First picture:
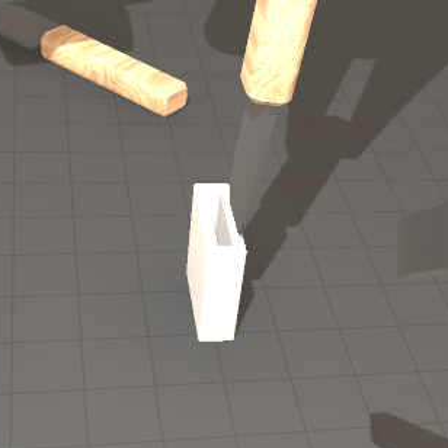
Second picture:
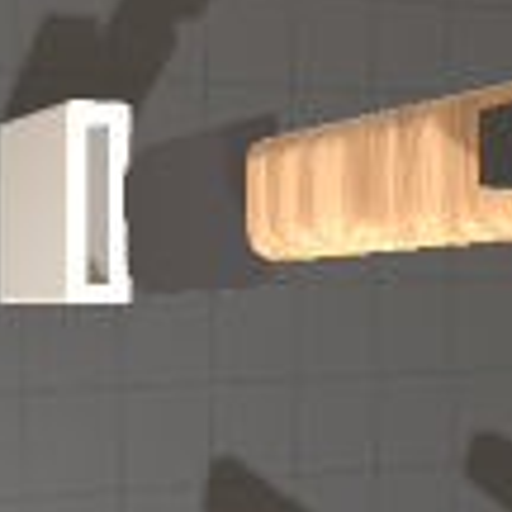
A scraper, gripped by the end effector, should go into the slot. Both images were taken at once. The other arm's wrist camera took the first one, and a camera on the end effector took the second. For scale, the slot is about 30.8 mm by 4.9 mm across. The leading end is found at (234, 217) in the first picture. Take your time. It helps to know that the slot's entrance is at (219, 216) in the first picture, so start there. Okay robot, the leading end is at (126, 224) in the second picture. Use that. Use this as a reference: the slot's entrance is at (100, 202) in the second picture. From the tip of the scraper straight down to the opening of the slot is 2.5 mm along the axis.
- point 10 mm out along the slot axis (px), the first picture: (222, 192)
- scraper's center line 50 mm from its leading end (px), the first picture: (267, 78)
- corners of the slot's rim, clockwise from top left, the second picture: (88, 121), (111, 122), (111, 283), (88, 283)
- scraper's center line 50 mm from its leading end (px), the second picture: (293, 197)
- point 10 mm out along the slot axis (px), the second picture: (122, 199)
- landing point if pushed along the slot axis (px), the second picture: (120, 224)
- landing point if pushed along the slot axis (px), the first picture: (233, 223)
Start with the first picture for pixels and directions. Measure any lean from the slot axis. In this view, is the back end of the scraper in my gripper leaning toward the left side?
No
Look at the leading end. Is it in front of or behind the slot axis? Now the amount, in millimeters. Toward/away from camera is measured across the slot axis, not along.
in front, 3.1 mm
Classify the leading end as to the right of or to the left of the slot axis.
right
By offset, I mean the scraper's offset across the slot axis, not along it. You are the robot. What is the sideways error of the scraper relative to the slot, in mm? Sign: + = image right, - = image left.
+5.2 mm
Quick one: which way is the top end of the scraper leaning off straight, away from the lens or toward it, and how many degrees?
Away from the lens, 3°
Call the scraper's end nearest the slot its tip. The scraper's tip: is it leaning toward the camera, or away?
toward
